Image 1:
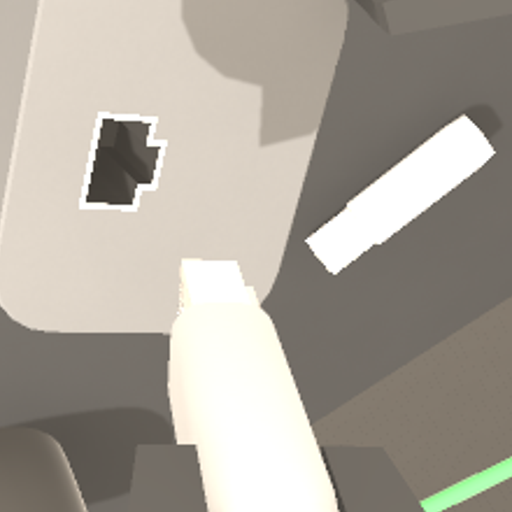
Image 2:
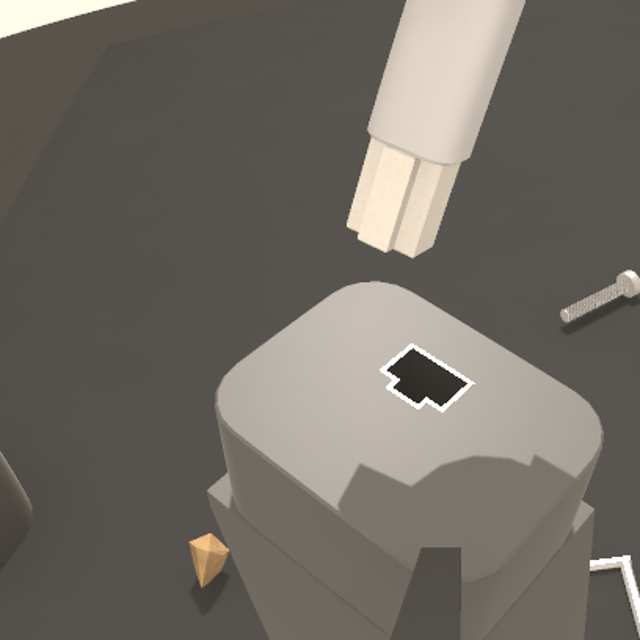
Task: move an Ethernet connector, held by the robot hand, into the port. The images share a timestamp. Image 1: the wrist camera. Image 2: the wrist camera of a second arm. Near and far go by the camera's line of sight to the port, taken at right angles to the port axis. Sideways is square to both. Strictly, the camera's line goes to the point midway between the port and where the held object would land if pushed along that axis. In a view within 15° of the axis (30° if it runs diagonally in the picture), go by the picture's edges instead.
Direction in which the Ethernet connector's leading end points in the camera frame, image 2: [-0.31, 0.76, 0.58]
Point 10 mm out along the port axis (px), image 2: x=431, y=335
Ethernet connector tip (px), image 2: x=389, y=237
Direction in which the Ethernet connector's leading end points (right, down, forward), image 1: [0.00, -0.41, 0.91]
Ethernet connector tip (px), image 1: x=205, y=303
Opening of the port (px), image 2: x=426, y=376
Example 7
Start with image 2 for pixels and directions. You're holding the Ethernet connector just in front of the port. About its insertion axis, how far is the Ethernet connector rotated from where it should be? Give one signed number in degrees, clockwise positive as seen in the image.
-10°
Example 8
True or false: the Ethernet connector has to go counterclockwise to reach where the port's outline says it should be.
False.
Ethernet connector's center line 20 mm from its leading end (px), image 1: x=225, y=379
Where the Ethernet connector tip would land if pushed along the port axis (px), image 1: x=124, y=215
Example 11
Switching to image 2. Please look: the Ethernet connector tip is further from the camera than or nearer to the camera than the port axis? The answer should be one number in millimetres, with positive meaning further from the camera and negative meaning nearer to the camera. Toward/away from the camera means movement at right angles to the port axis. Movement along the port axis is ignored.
2
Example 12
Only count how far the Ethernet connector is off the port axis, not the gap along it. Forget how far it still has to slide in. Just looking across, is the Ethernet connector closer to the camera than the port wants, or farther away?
farther away
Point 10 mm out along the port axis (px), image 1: x=145, y=190
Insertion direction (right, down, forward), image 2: [-0.11, 0.60, 0.79]
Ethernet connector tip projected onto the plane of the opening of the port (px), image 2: x=382, y=362
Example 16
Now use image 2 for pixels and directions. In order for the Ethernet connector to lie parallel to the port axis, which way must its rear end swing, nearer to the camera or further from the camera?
Nearer
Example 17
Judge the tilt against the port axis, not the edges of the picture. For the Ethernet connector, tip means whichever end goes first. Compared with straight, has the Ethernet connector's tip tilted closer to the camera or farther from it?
Closer to the camera.
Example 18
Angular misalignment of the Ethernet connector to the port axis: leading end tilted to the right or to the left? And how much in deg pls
Left, 12 deg
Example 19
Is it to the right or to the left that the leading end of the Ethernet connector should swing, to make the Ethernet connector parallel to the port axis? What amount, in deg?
Right, 12 deg
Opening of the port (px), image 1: x=117, y=162
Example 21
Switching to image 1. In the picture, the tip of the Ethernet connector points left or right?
right
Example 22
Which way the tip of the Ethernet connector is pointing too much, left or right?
It points too much to the right.
